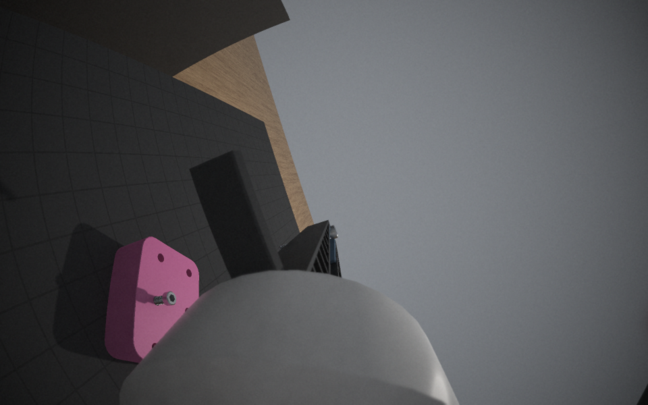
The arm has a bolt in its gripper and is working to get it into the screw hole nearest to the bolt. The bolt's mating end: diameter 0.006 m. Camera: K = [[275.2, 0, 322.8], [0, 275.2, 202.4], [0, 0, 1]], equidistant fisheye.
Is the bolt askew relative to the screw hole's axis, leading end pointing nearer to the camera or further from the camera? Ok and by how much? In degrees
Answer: 7° nearer

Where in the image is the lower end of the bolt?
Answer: [281, 249]

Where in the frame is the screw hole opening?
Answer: [189, 273]

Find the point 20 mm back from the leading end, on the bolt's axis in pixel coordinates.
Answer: [308, 240]

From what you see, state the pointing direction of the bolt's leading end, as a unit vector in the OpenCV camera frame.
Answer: [-0.94, 0.33, 0.01]

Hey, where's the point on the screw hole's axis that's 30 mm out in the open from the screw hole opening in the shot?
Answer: [217, 265]

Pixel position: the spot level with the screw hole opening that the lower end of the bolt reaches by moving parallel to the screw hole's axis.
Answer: [188, 274]

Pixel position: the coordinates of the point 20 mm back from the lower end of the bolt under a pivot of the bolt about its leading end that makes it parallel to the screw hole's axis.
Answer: [308, 242]
